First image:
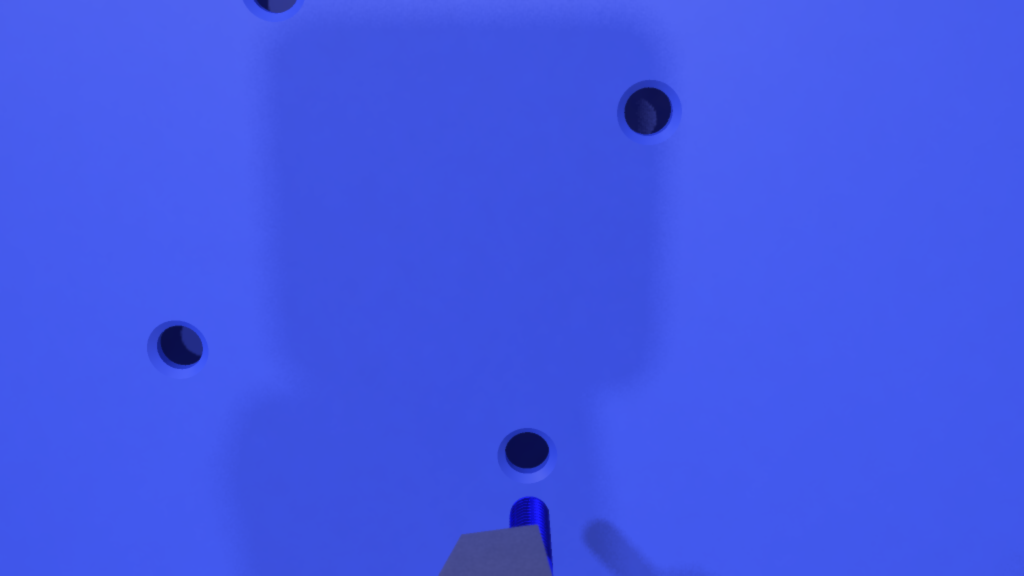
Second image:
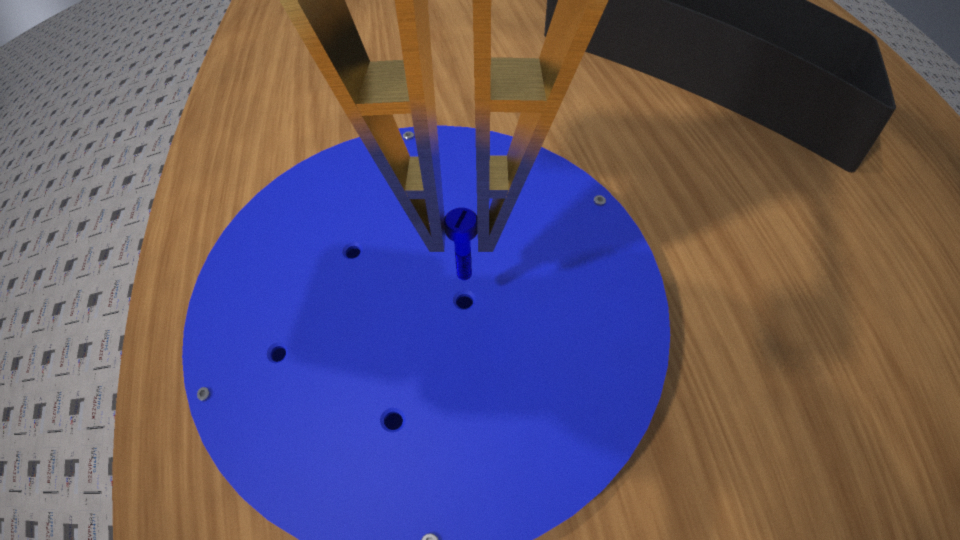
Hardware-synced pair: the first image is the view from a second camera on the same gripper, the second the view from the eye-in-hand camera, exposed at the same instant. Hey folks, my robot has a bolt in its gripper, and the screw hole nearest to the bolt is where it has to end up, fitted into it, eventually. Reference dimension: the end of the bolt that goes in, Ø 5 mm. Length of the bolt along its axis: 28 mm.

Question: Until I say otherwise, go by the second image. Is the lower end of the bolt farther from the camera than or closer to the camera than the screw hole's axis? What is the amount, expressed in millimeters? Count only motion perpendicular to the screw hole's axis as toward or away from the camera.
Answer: closer, 0.1 mm

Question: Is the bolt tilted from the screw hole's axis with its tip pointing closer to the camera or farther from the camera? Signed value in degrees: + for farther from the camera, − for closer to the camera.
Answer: 0.0
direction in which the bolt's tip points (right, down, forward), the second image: [0.01, 0.56, 0.83]
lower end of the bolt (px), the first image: (529, 513)

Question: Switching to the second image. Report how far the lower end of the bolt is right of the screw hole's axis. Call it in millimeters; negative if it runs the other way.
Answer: 0.6

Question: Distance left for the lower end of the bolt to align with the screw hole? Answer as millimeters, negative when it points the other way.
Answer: 0.6
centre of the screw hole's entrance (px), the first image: (527, 455)
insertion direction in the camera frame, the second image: [0.01, 0.56, 0.83]
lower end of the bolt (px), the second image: (464, 274)
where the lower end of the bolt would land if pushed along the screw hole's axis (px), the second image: (466, 299)
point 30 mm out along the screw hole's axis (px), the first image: (530, 563)
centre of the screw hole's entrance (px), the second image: (464, 299)
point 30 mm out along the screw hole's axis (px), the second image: (460, 249)
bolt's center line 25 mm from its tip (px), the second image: (461, 225)
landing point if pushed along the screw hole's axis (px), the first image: (527, 459)
